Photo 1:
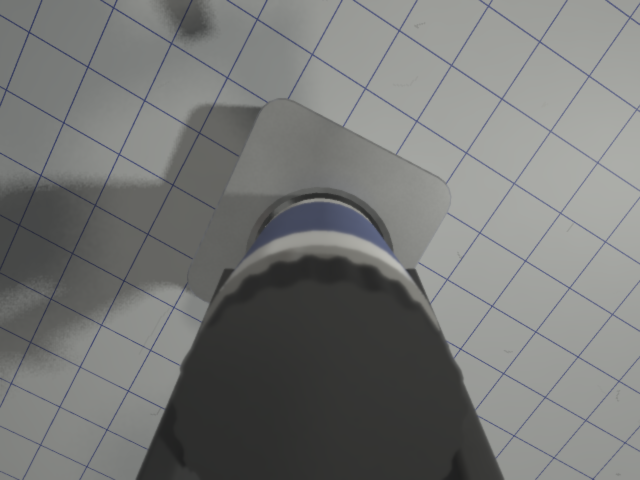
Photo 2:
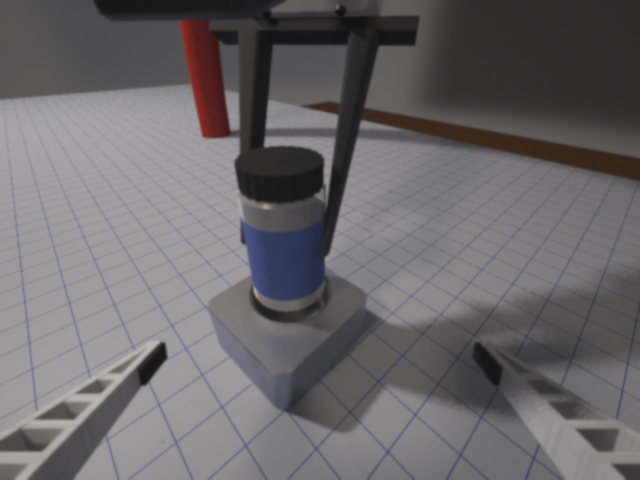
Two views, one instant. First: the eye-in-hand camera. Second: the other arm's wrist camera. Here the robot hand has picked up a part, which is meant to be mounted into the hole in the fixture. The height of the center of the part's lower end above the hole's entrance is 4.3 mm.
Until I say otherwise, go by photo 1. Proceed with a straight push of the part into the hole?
Yes. It's lined up and straight, so guide it straight in.
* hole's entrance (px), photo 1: (319, 261)
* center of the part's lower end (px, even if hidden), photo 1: (320, 261)
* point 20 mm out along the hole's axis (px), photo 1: (319, 280)
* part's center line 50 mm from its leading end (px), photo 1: (320, 329)
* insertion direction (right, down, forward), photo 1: [0.00, -0.22, 0.98]
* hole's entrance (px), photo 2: (291, 290)
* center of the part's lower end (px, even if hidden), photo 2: (289, 286)
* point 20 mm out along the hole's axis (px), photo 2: (289, 264)
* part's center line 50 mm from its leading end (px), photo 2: (284, 213)
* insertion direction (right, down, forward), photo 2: [0.00, 0.82, 0.57]
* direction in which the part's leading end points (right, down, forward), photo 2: [0.00, 0.82, 0.57]
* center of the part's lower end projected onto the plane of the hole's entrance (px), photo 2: (290, 291)
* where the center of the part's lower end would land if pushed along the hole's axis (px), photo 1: (320, 257)
